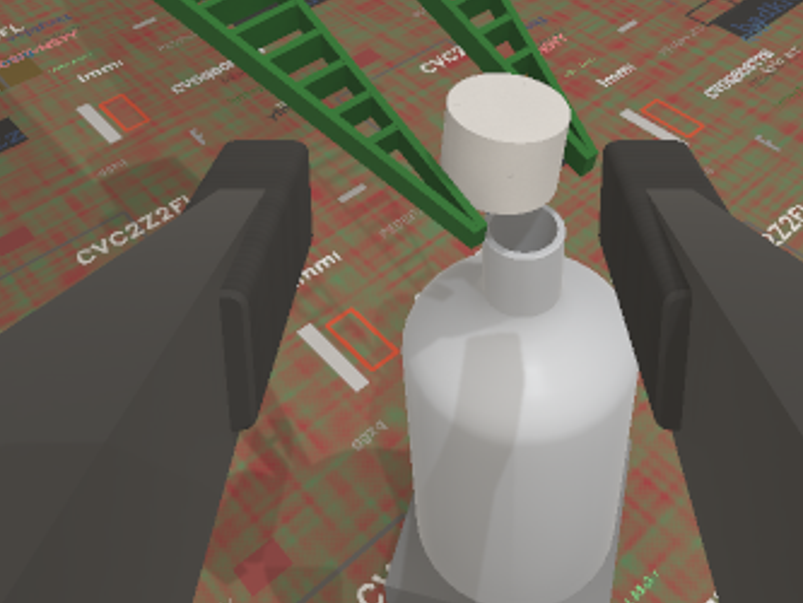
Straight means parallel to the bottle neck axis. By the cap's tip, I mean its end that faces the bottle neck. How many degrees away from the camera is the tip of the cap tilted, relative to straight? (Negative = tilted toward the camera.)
-5.2°

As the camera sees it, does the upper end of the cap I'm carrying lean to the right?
Yes

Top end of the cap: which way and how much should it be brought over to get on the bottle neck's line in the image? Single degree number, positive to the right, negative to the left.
-6.4°

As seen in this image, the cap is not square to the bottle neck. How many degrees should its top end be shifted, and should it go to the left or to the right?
6.4 degrees, to the left

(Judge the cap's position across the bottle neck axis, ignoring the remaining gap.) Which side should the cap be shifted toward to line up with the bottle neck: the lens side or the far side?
the lens side

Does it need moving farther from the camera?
No.

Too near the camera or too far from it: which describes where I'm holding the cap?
Too far from it.

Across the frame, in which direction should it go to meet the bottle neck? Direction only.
right

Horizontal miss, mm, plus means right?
-5.4 mm

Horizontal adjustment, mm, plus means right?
5.4 mm
